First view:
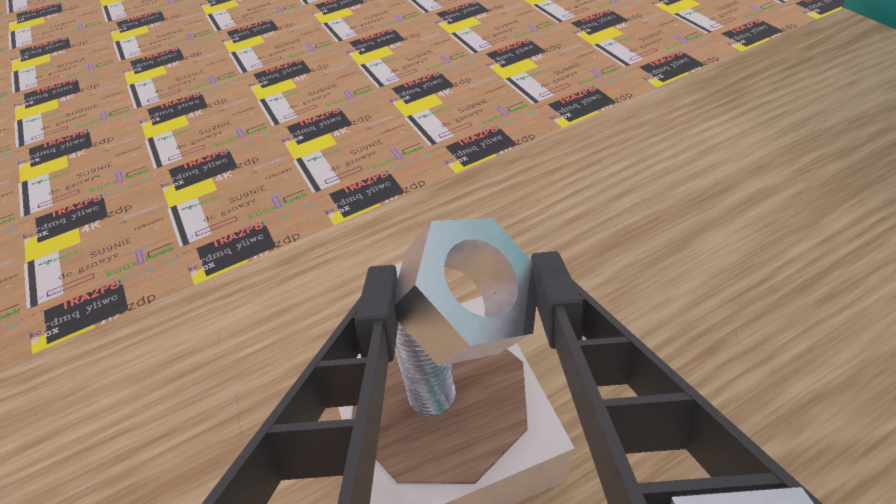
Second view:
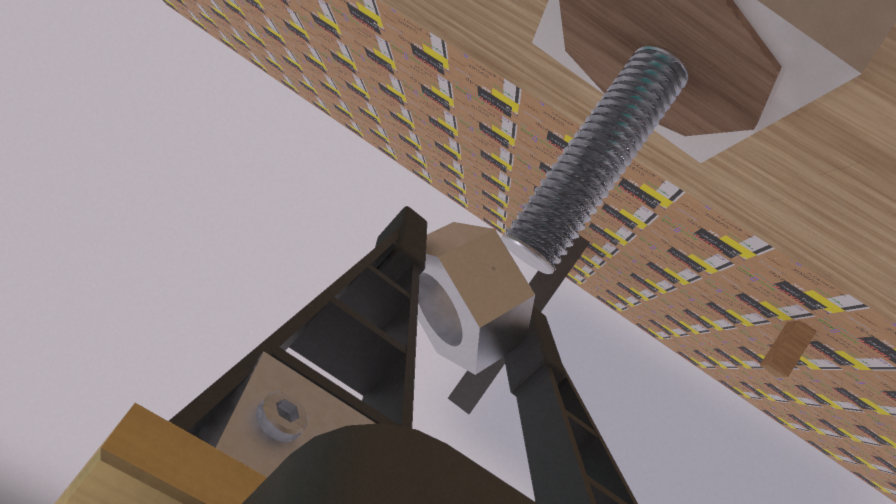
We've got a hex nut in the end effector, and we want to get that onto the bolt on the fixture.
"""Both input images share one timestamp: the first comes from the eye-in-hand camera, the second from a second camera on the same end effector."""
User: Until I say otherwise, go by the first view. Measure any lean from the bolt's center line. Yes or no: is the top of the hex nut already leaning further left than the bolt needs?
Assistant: no
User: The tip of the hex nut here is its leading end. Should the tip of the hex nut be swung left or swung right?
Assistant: It should be swung right.
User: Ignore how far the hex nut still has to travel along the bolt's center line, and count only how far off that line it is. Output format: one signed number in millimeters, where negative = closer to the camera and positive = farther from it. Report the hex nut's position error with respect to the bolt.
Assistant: -21.2
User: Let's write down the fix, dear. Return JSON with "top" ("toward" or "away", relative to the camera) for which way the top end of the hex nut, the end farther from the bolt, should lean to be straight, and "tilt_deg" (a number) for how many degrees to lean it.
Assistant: {"top": "away", "tilt_deg": 16.7}
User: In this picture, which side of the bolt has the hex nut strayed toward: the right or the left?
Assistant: It has strayed toward the right.
